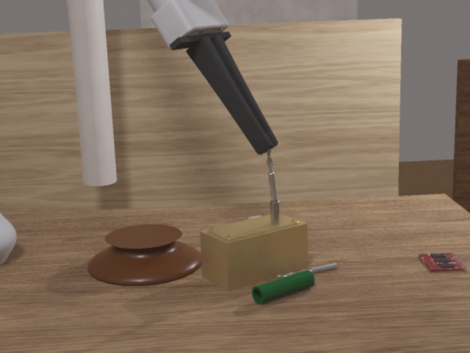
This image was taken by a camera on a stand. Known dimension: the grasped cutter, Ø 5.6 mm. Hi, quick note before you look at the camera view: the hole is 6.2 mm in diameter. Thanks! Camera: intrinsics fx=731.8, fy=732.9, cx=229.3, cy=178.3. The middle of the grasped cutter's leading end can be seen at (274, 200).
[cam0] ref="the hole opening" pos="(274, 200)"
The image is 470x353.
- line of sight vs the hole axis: 74.4°
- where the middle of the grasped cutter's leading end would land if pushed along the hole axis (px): (274, 200)
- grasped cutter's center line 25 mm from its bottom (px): (271, 176)
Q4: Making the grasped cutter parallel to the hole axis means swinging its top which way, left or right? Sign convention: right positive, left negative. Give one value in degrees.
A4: 5.1
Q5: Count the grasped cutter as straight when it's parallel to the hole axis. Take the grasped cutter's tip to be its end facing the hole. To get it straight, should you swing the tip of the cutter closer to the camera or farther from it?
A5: closer
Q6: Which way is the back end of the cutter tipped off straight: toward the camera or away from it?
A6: The back end is tipped toward the camera.
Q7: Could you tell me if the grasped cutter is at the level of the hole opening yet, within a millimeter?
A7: yes
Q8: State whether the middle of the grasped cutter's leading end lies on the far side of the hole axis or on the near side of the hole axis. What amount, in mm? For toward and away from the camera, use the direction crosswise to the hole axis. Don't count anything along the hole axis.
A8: Hard to tell from this view: somewhere between 11 mm to the near side and 4 mm to the far side. A closer look or another angle would help.
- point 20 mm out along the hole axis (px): (274, 180)
